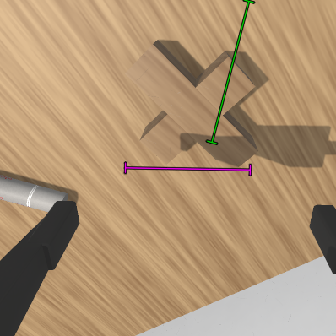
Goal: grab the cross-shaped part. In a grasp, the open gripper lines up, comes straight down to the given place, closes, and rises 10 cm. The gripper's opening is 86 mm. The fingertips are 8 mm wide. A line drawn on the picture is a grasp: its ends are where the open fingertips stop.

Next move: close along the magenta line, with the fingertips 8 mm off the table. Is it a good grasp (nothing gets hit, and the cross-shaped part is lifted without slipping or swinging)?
No.
